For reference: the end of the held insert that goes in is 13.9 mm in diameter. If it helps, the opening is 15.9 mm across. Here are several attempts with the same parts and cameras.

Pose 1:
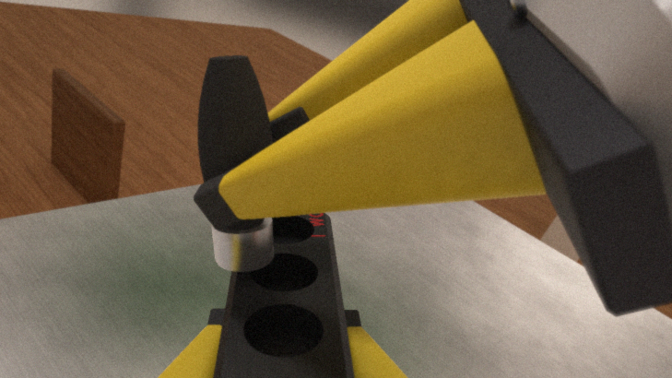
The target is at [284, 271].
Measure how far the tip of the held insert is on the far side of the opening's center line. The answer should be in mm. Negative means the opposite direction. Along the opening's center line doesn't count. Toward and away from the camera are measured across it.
3.5
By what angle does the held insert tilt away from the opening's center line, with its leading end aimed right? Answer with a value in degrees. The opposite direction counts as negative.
2
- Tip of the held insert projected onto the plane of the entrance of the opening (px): [245, 263]

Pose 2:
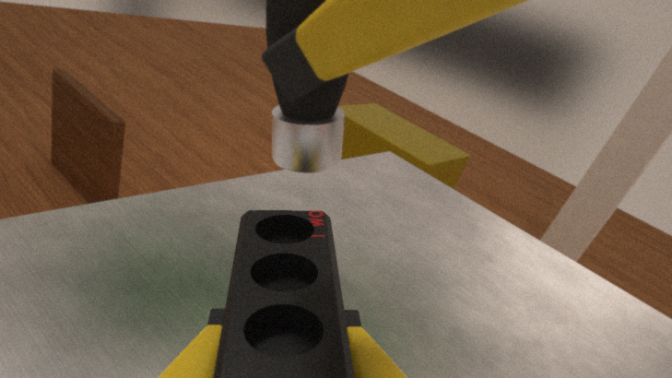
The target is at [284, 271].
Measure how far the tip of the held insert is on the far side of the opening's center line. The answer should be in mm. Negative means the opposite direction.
-0.8
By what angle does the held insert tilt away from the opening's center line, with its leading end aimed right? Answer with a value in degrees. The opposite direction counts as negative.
0
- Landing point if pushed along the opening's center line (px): [302, 273]

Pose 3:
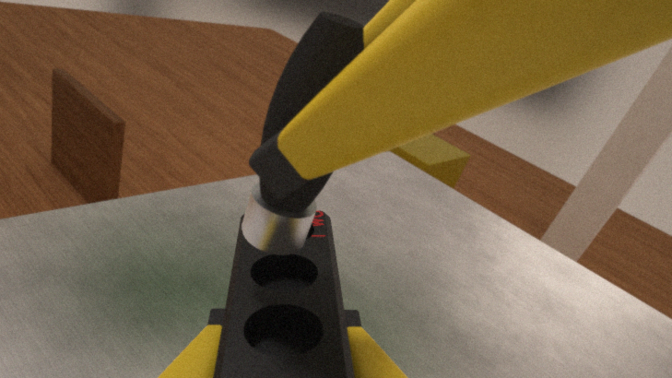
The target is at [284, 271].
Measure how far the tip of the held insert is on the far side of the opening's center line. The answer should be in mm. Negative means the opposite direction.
-3.3
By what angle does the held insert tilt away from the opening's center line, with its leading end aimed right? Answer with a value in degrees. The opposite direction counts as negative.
-15
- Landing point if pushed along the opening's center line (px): [272, 279]

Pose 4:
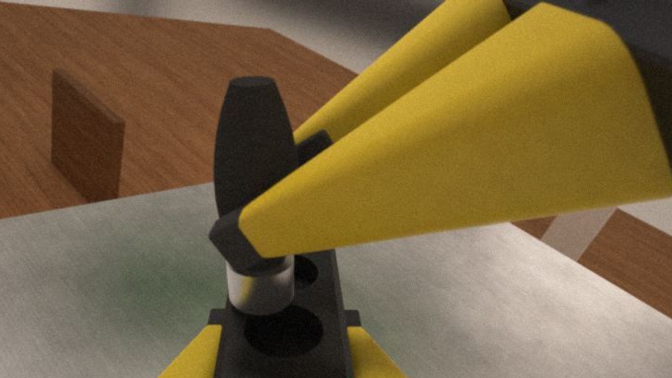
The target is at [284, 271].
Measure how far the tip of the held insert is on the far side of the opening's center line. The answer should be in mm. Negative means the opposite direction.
-10.5
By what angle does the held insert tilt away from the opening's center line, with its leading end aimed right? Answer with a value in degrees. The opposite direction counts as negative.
1
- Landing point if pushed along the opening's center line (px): [261, 299]

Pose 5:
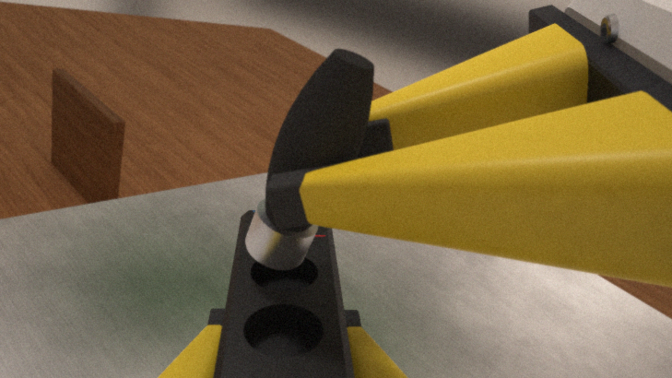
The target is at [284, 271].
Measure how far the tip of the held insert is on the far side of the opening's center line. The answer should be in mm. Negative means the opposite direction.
-0.6
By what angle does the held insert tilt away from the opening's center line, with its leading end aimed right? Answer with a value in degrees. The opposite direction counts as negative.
-18
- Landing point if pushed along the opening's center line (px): [274, 272]
